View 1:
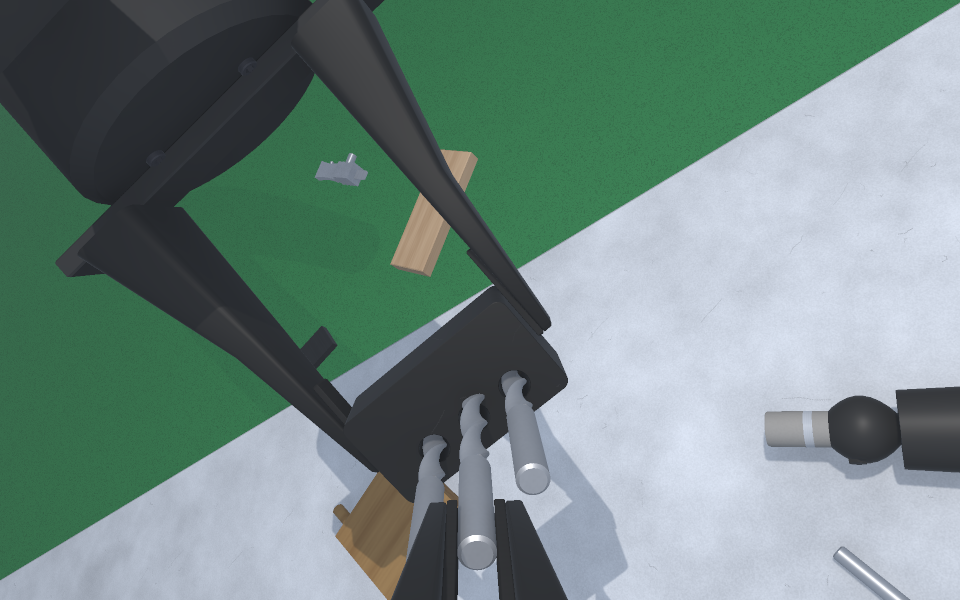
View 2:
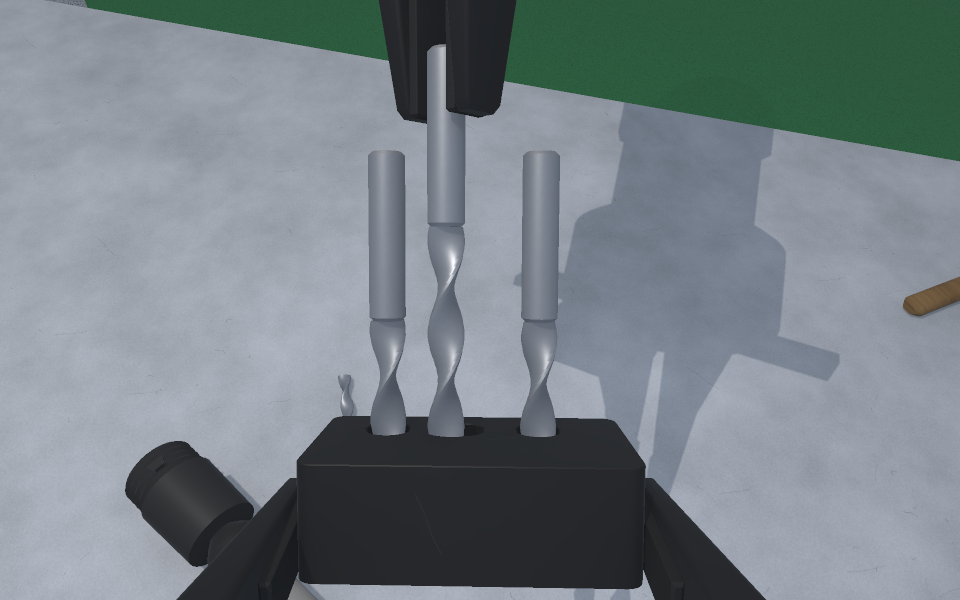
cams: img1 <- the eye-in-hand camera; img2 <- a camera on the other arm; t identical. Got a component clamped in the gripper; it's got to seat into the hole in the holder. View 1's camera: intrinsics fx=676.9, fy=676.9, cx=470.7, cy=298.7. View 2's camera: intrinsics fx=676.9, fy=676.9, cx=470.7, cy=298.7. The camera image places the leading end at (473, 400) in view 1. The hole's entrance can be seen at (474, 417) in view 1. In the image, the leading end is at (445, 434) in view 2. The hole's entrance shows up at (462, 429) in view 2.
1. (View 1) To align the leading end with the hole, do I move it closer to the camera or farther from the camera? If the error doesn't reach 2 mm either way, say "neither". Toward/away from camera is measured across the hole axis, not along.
Farther
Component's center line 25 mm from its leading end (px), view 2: (446, 291)
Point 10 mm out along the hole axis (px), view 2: (463, 374)
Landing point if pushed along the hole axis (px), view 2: (445, 435)
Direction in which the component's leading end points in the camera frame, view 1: [-0.01, -0.23, 0.97]
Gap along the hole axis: 0 mm
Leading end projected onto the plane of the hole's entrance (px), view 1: (473, 400)
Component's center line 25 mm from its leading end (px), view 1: (474, 444)
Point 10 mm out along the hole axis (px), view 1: (474, 434)
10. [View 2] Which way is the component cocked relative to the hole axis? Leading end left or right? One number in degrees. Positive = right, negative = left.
0
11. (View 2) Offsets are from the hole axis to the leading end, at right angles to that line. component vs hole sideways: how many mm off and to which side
3 mm, left
